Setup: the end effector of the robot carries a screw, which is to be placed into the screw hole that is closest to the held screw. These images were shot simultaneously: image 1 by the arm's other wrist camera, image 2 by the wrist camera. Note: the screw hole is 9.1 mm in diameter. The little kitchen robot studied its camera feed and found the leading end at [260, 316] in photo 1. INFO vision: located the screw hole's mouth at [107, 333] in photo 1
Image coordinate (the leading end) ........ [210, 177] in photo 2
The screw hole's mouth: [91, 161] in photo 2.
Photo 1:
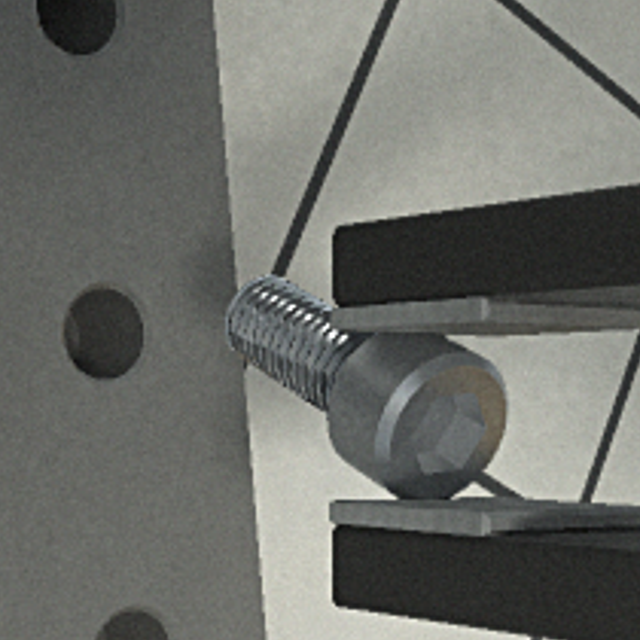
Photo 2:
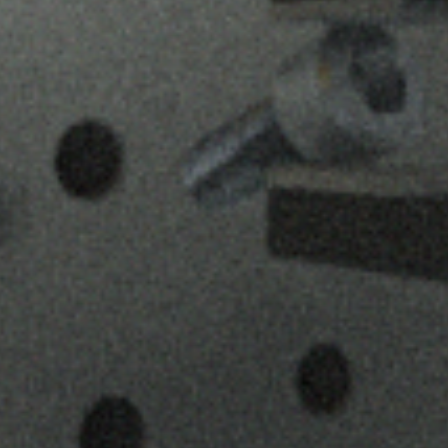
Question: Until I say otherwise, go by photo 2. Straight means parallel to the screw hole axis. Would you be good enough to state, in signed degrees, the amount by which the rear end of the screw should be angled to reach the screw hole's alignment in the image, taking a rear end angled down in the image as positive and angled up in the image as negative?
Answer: +21°
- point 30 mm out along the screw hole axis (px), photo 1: [288, 321]
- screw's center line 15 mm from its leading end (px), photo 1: [359, 377]
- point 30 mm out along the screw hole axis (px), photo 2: [247, 173]
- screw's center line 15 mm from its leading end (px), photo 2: [298, 126]
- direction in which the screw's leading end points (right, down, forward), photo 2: [-0.51, 0.39, 0.77]
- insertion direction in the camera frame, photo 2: [-0.53, 0.03, 0.85]
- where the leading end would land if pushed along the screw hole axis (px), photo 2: [85, 166]
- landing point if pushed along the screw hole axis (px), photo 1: [114, 327]
